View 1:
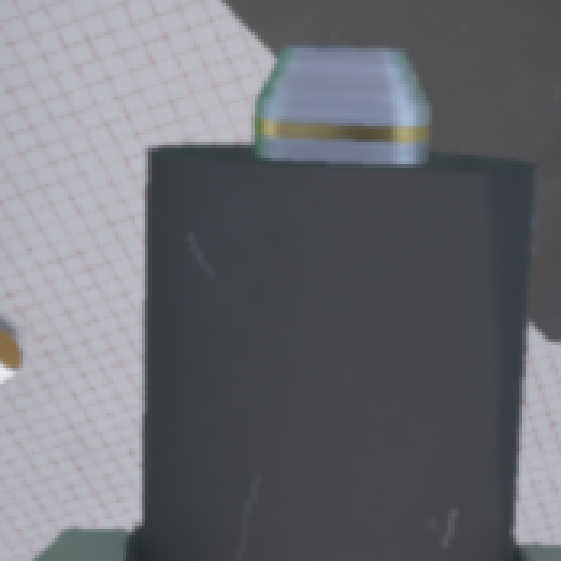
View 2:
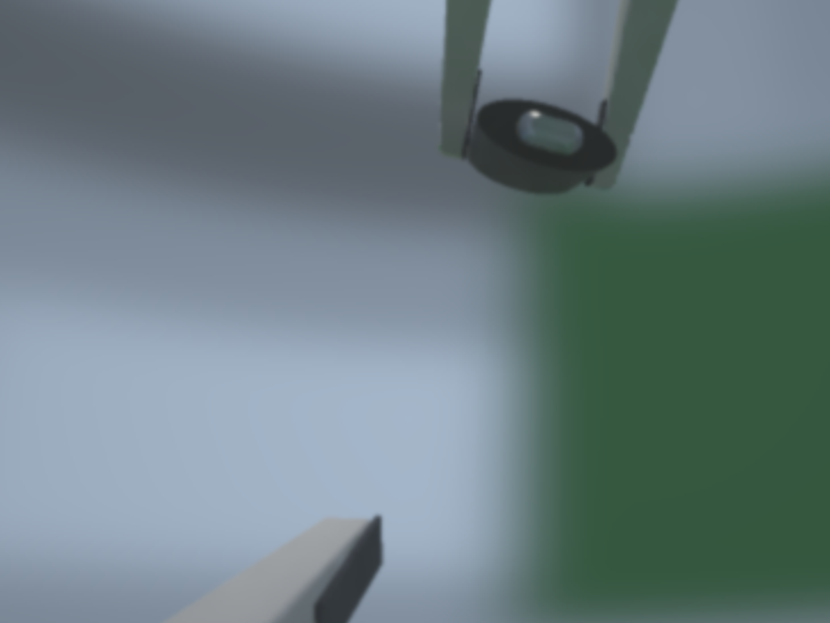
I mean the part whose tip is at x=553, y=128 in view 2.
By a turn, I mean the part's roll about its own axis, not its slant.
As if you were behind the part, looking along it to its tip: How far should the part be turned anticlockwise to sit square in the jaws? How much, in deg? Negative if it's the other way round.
-4

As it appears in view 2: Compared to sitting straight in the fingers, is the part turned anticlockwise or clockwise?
Clockwise
